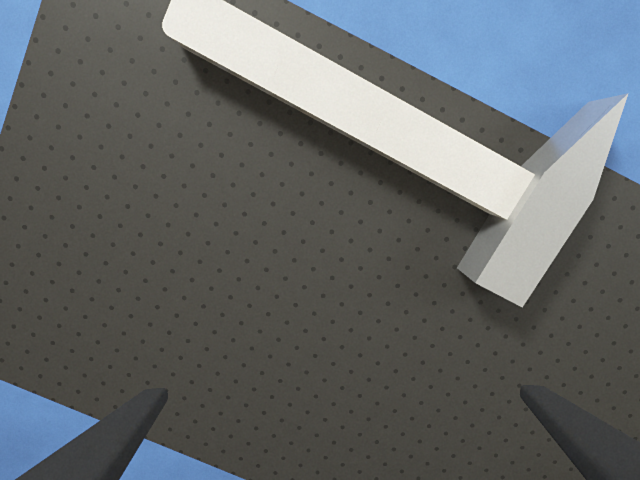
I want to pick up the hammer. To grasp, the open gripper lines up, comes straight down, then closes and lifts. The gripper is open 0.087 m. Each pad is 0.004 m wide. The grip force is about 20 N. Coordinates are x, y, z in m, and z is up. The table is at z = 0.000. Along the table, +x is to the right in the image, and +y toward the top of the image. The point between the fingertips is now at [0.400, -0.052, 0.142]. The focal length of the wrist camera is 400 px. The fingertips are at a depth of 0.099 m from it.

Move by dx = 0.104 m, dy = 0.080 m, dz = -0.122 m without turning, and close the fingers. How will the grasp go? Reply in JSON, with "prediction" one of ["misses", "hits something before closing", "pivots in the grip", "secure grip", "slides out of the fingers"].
{"prediction": "pivots in the grip"}
